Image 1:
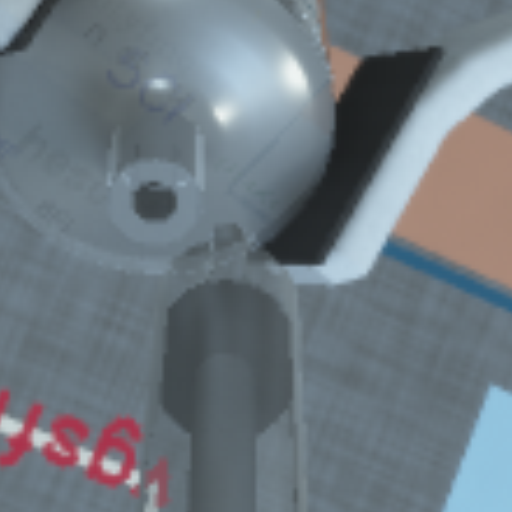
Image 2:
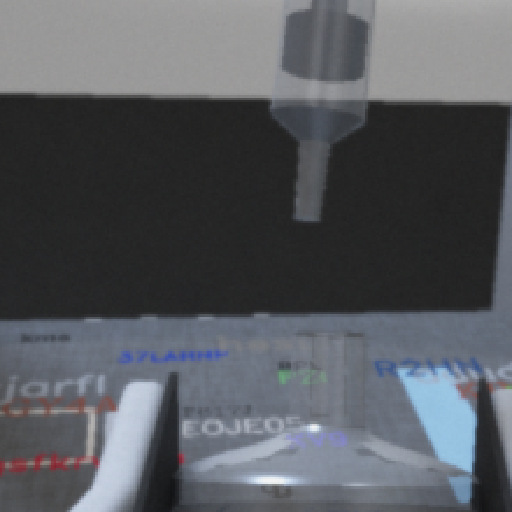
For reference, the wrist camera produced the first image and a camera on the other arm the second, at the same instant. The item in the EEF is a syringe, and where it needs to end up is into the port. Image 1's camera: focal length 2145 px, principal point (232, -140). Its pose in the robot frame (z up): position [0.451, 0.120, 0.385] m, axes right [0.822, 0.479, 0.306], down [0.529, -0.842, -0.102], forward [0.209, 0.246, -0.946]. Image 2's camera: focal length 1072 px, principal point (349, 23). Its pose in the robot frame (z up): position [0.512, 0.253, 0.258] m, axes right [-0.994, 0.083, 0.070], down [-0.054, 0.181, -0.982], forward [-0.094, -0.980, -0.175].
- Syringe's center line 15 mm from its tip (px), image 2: (320, 91)
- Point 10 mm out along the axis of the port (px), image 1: (151, 262)
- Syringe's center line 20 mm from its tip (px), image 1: (225, 356)

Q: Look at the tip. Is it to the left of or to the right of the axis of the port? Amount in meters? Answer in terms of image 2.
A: Left, 0.0029 m

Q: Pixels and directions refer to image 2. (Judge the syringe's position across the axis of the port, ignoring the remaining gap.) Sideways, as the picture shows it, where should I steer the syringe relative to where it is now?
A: Further right

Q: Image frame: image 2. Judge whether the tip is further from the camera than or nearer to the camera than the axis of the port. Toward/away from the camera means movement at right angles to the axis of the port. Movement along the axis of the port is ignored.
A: Nearer

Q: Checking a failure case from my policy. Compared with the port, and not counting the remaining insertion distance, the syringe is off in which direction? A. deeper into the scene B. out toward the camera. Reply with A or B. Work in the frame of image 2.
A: B
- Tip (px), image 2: (307, 219)
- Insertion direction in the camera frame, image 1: [-0.01, -0.35, 0.94]

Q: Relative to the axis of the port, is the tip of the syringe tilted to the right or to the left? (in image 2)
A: Left

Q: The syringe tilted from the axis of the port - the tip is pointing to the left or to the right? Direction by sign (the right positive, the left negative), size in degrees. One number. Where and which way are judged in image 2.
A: -4.2
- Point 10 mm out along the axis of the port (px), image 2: (331, 247)
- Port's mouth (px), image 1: (154, 202)
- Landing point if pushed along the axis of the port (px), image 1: (227, 167)
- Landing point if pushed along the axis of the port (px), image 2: (303, 328)
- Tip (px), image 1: (228, 238)
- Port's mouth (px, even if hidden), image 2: (329, 334)
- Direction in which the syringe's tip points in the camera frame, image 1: [0.01, -0.26, 0.96]
